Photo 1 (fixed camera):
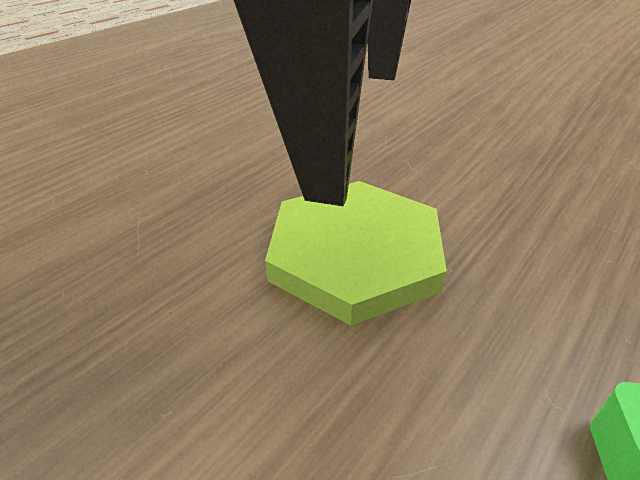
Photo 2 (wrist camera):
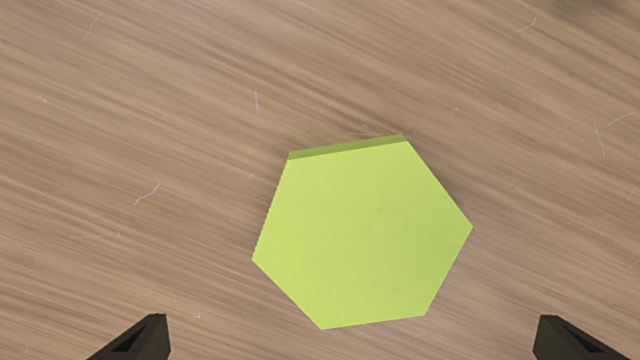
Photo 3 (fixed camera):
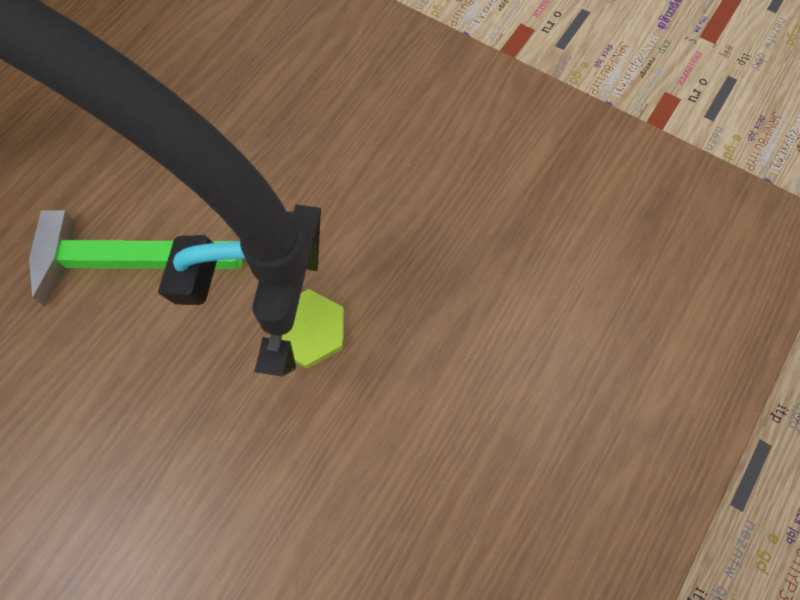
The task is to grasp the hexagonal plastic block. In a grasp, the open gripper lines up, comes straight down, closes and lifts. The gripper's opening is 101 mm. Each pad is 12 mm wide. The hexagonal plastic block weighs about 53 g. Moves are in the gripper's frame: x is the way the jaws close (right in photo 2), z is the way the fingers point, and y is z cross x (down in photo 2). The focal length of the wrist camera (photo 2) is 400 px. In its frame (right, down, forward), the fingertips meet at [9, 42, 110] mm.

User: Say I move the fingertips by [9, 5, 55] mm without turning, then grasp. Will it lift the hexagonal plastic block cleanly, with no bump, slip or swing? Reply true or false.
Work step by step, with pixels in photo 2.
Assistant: Open fingertips: [239, 250] and [485, 251]
Their height above the table: 5 mm
Way in: clear.
The fingers overlap it by 7 mm from their tips.
Width at the pads: 81 mm
Once gripped, the pads press on it about 10° from head-on.
Weight: about 53 g
Center of mass: [359, 236], 7 mm horizontally from the middle of where it's gripped
The pads can hold that.
Answer: true

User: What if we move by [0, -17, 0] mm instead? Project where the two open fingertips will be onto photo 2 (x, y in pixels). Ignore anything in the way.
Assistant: [161, 279] and [547, 281]

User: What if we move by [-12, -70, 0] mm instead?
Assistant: [76, 65] and [540, 68]

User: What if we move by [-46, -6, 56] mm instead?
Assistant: [102, 223] and [354, 225]
